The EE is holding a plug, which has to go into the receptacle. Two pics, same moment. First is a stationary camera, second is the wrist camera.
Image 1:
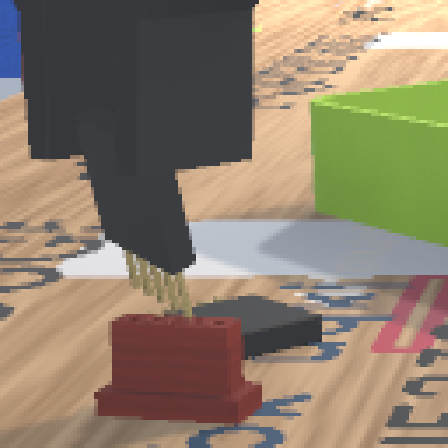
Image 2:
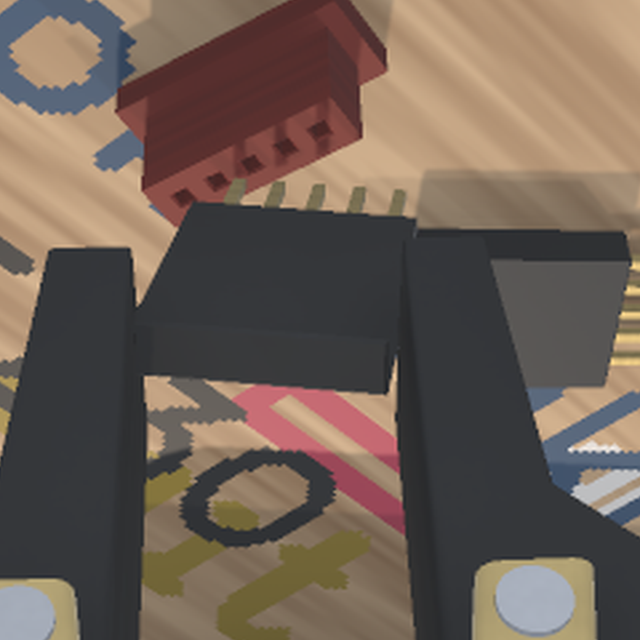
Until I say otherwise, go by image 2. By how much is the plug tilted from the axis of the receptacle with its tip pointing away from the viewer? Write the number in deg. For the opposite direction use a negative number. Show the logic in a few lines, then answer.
Tip at (319, 189)
30 mm back along its center line: (260, 354)
If it were straight, that would be at (331, 459)
The difference has a component of 86.7 px toward the viewer
At about 9.19 px/mm, that's 86.7 / 9.19 = 9.4 mm
Its rear end leans asin(9.4 / 30) = 18° that way, so its tip points away from the viewer
=> +18

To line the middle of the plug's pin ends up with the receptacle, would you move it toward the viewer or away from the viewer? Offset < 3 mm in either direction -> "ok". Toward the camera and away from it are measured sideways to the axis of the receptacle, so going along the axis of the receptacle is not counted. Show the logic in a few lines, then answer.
Image 2: tip at (319, 189), receptacle at (251, 164)
Image 1: tip at (162, 301), receptacle at (175, 320)
Let g be the gap along the axis, d the offset away from image 2's camera, and s the offset to the right in image 2
s ≈ 5.9 mm
In image 2 it looks 2.2 mm out along the axis: 0.66 g + 0.75 d - 0.02 s = 2.2
In image 1 it looks 2.9 mm out along the axis: 0.97 g + 0.13 d + 0.2 s = 2.9
Solving: g = 1.5 mm, d = 1.7 mm
=> ok

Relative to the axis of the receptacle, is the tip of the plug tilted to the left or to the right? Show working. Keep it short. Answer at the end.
Tip at (319, 189)
30 mm back along its center line: (260, 354)
If it were straight, that would be at (331, 459)
The difference has a component of 68.9 px to the left
At about 13.76 px/mm, that's 68.9 / 13.76 = 5.0 mm
Its rear end leans asin(5.0 / 30) = 10° that way, so its tip points to the right
=> Right

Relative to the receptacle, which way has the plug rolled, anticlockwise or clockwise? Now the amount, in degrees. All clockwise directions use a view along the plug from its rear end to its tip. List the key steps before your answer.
Across its tip, its midline runs from (234, 183) to (406, 195)
Matched to the receptacle, that would run from (246, 225) to (394, 152)
So it's rolled about 32° clockwise
=> Clockwise, 32°

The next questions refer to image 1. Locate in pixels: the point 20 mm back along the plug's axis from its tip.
(134, 188)

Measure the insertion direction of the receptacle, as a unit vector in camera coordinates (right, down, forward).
[0.05, 1.00, -0.01]

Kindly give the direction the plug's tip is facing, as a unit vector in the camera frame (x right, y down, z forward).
[0.18, 0.93, 0.32]

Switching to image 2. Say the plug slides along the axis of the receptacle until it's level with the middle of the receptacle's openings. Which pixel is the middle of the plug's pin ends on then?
(319, 177)

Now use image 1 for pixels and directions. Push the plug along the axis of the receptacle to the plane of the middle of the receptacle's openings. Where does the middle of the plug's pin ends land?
(163, 312)
